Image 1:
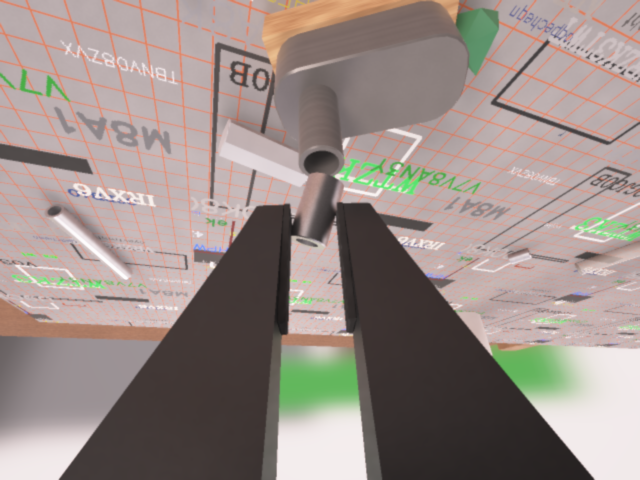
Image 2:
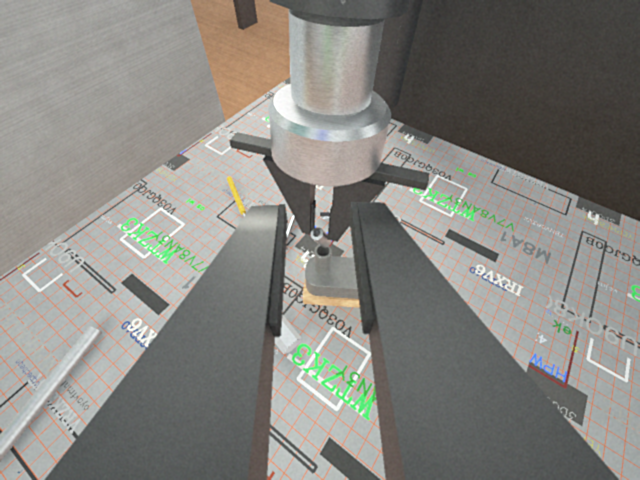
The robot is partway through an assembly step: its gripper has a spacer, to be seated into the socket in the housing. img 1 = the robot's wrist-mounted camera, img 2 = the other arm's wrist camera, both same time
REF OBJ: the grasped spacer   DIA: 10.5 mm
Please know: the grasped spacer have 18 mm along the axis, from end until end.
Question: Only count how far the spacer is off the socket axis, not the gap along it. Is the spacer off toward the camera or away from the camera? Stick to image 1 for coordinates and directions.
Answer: toward the camera

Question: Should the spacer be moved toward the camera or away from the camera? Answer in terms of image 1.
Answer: away from the camera

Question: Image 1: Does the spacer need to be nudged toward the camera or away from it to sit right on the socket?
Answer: Away from it

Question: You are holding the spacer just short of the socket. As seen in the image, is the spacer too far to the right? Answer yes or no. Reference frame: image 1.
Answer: Yes

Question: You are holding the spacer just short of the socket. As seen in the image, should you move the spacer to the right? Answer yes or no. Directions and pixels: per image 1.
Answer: No

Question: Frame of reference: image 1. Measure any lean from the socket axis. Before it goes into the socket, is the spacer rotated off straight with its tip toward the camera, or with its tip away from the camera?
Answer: It's rotated with its tip toward the camera.

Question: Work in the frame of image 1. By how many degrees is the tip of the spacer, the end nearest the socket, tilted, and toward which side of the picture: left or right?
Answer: 19.4° to the right
